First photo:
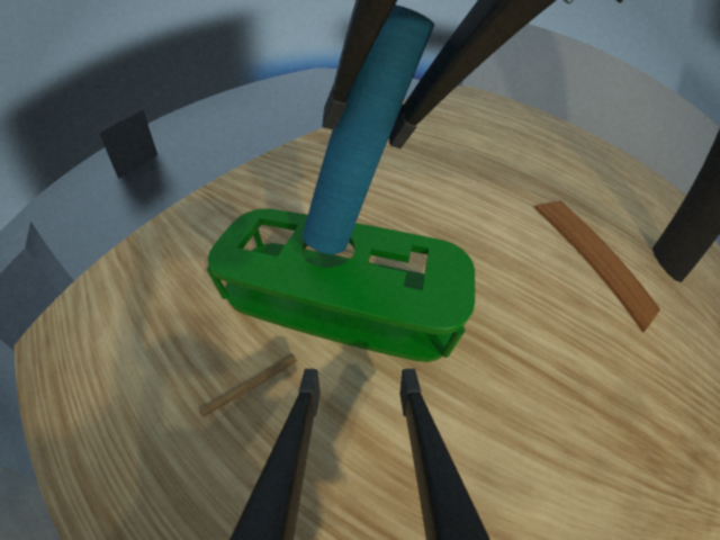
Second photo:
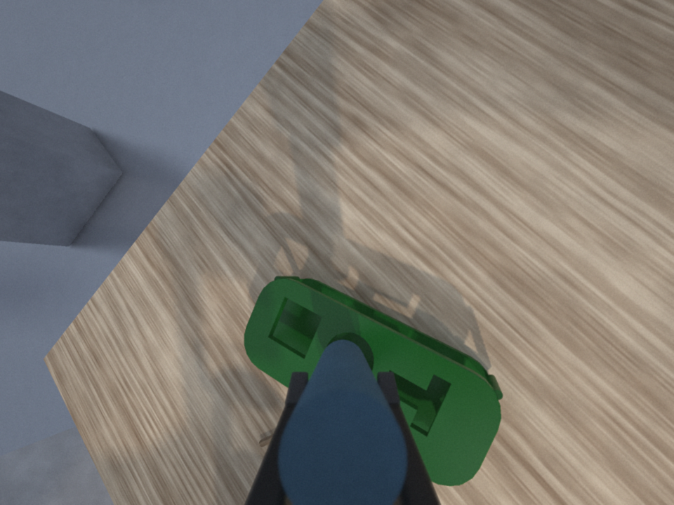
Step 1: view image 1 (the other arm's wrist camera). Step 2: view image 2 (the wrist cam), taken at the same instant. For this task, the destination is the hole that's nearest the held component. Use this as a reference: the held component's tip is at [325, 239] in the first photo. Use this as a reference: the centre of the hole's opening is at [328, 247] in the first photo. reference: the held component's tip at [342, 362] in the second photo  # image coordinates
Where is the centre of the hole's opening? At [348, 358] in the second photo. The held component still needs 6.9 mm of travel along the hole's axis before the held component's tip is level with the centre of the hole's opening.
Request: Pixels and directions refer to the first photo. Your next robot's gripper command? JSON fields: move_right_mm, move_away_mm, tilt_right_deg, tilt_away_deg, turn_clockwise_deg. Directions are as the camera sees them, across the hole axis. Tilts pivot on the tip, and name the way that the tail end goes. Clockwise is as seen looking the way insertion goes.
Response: {"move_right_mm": 1.2, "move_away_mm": 0.7, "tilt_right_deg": -19, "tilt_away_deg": -7, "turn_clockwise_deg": 0}

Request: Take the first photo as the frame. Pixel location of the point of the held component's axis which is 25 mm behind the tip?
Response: [338, 198]

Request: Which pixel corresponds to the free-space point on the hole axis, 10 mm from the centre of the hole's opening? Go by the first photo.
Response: [326, 233]

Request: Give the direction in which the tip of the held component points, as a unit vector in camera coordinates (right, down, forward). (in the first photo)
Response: [-0.32, 0.74, 0.59]

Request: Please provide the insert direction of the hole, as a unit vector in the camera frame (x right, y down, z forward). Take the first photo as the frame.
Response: [-0.01, 0.67, 0.74]

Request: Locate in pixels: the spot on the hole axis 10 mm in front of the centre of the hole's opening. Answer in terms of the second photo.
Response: [342, 363]

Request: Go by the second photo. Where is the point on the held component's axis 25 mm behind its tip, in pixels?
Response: [342, 370]

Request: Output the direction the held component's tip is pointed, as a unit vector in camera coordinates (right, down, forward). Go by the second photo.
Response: [0.00, 0.18, 0.98]

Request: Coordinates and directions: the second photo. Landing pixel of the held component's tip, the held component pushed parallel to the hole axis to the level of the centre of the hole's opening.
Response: [346, 359]

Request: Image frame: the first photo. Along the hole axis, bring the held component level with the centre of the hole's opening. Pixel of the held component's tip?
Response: [326, 248]
